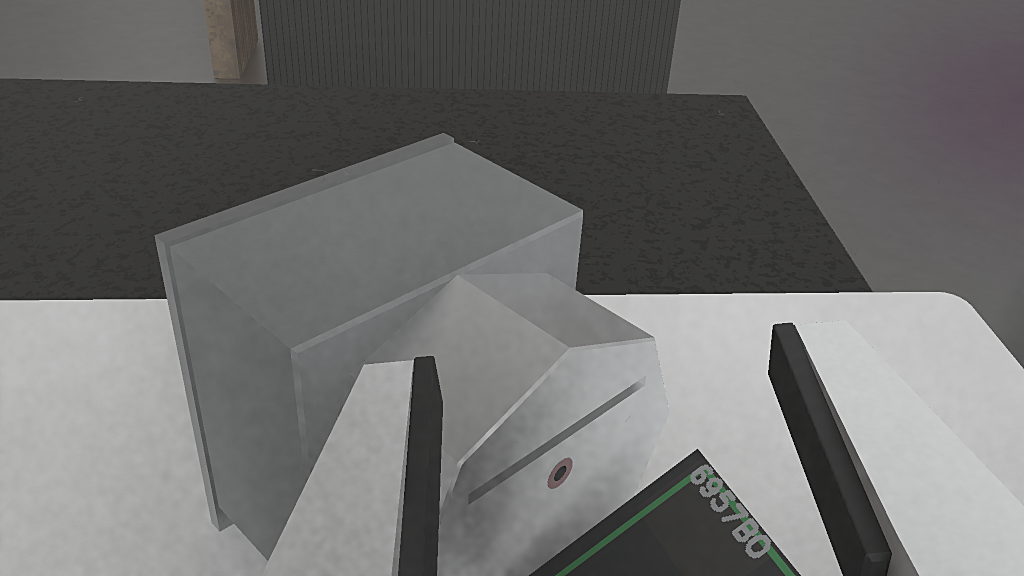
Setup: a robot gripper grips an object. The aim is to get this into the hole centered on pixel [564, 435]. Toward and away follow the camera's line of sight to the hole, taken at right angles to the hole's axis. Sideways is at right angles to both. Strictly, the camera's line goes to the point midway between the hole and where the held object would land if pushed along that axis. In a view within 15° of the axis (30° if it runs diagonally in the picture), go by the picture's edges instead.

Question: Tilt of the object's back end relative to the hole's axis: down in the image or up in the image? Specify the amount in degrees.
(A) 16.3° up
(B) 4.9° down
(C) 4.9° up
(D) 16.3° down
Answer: D
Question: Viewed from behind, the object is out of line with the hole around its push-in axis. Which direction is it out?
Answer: Counterclockwise
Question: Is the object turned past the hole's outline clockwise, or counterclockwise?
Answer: counterclockwise
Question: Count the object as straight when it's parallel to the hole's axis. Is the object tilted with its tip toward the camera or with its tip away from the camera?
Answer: It's tilted 13.2° with its tip away from the camera.
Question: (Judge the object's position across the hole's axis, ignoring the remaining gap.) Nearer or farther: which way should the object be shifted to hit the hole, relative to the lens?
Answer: Nearer
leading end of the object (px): [600, 522]
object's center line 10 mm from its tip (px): [621, 556]
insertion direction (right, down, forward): [-0.69, -0.44, 0.57]
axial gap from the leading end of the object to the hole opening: 1.3 cm
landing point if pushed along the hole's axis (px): [556, 489]
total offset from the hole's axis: 1.7 cm
